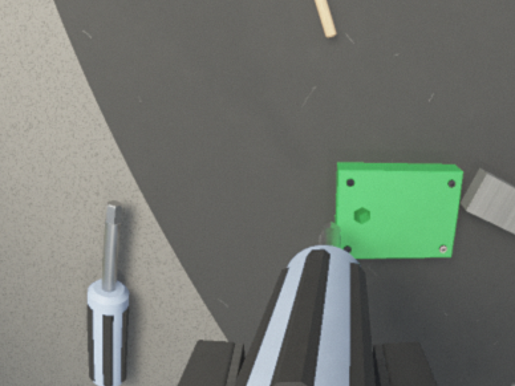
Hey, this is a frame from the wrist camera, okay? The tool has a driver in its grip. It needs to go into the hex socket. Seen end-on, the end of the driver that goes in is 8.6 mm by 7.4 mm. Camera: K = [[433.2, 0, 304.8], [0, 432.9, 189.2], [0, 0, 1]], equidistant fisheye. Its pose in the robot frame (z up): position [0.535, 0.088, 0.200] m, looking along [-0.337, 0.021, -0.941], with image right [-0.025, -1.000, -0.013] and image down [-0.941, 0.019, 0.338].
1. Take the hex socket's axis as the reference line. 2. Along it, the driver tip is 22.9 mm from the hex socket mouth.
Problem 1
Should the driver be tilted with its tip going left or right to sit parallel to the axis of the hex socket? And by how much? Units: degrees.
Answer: left, 3°
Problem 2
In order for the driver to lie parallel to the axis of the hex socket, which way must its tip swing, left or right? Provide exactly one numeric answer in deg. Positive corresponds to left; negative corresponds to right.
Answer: 3
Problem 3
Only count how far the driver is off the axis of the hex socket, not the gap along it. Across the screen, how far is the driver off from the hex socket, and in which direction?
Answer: 14.6 mm to the left
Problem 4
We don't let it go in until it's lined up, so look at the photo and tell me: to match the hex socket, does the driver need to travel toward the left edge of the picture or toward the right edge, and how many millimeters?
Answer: Toward the right edge, 14.6 mm
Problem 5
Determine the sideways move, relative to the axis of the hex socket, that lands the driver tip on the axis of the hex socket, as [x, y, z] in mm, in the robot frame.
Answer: [-3.2, -15.5, 0.0]
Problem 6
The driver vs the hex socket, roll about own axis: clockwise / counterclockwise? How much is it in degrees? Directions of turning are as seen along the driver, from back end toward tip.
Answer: 0°
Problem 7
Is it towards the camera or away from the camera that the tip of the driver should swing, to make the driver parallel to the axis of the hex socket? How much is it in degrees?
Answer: towards, 10°
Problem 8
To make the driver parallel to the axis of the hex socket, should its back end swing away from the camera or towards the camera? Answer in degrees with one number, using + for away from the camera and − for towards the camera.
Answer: 10
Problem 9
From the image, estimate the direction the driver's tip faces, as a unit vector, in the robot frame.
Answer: [-0.16, -0.08, -0.98]
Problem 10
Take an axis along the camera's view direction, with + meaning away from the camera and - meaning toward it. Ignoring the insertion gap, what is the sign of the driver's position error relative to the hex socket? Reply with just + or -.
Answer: -
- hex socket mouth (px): [362, 215]
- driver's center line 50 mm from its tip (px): [325, 276]
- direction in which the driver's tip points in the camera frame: [0.09, -0.19, 0.98]
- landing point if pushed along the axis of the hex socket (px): [329, 210]
